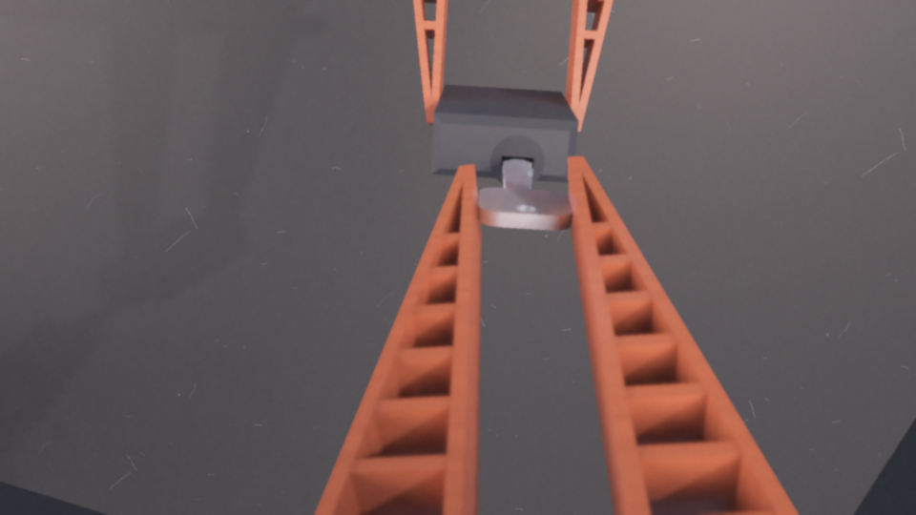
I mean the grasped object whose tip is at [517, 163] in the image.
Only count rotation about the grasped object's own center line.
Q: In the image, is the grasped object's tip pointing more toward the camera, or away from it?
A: Away
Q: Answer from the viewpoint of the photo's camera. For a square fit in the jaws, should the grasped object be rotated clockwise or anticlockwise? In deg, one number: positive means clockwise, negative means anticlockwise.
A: -9
